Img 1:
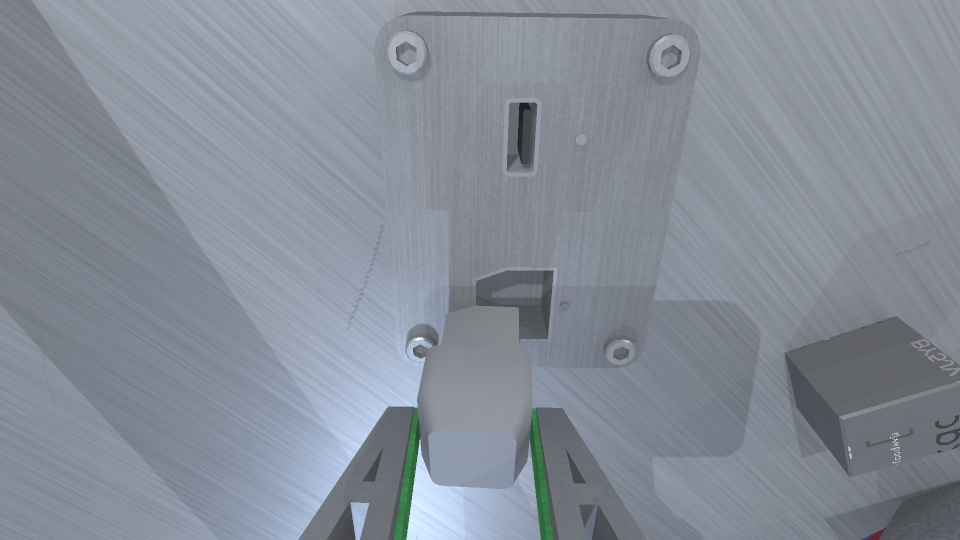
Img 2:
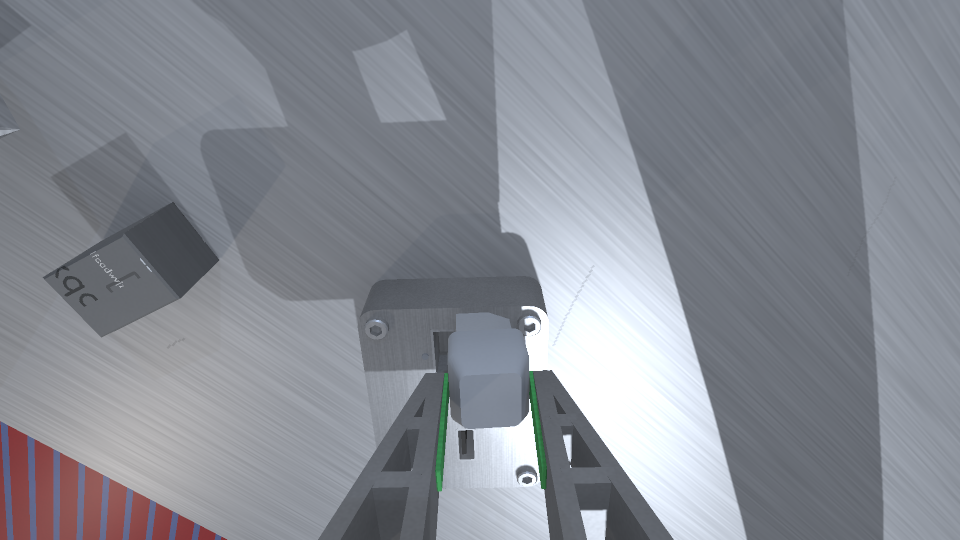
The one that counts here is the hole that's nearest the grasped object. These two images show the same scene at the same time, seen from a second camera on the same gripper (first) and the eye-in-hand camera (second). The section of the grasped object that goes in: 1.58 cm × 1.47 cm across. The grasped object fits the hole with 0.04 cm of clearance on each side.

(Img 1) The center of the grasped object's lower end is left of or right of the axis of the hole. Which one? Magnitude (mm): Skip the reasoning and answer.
Left, 7 mm

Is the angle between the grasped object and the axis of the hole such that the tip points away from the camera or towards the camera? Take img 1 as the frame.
Towards

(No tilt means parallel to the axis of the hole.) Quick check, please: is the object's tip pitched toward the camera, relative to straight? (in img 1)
Yes

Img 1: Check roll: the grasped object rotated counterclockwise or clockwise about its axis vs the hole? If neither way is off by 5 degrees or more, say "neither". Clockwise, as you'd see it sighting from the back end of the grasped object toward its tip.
neither

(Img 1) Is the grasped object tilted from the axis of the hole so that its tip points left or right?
Right

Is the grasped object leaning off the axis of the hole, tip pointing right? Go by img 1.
Yes

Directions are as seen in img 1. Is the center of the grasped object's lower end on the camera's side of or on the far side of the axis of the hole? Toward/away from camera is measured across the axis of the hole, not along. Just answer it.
Far side

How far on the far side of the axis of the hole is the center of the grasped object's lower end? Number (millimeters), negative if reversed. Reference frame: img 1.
6

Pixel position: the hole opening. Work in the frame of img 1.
(513, 305)

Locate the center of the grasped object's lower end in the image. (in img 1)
(481, 334)

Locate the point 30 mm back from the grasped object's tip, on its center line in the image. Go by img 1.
(472, 455)

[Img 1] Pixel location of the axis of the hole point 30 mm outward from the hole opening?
(524, 406)

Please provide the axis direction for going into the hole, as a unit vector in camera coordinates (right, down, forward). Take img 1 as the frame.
[0.00, -0.47, 0.88]

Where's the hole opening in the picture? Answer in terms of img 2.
(461, 355)

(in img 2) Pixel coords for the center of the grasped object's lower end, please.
(483, 337)

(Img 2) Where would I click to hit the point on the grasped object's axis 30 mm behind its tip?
(490, 398)

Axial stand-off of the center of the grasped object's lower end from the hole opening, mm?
1 mm

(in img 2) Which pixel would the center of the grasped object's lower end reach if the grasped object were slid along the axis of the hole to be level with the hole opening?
(483, 335)

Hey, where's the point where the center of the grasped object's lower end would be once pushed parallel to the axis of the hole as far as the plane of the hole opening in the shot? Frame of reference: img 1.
(481, 331)
